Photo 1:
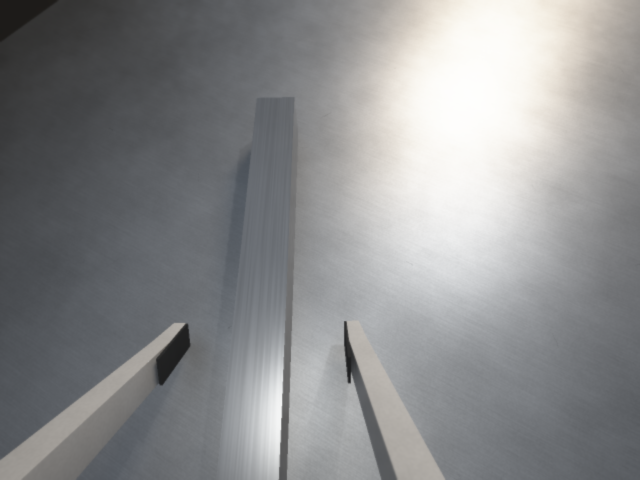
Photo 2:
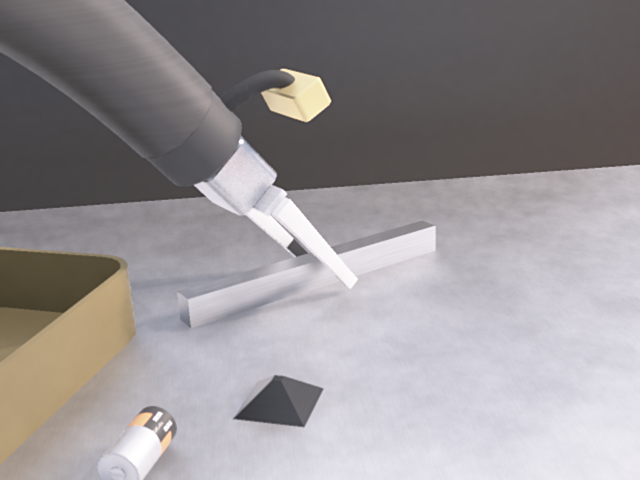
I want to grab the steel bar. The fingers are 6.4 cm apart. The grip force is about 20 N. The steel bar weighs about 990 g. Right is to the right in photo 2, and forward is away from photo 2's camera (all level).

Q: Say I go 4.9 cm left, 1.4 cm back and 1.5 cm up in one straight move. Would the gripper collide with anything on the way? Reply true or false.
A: false
